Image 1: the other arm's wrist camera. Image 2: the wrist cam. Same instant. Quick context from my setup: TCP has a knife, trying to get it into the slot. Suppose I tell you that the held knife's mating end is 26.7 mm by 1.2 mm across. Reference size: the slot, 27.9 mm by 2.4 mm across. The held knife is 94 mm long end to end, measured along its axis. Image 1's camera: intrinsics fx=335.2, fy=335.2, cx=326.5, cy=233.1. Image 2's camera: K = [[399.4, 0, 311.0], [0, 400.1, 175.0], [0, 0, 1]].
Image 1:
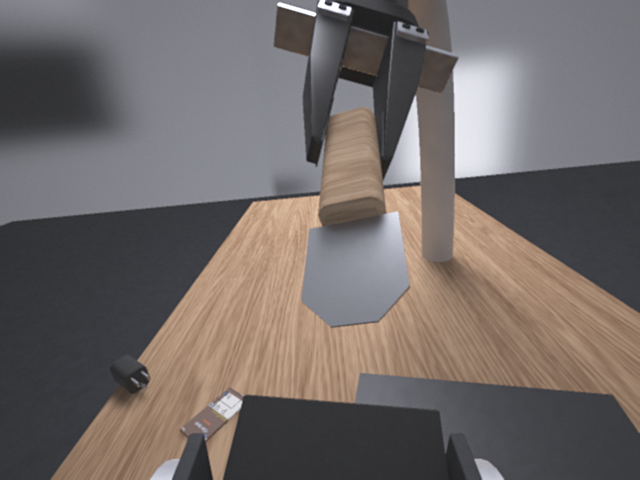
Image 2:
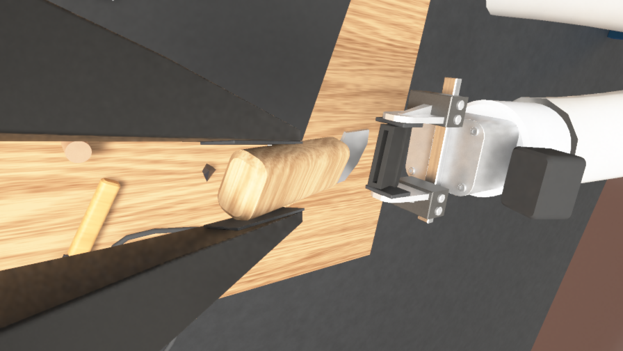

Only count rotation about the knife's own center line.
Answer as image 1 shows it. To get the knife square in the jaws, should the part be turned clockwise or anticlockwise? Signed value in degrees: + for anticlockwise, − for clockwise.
-30
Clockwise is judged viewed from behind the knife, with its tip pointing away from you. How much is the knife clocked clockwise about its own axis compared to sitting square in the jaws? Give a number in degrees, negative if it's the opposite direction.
30
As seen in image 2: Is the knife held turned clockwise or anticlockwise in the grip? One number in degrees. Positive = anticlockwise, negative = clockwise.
-30
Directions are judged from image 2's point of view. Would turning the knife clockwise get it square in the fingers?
No
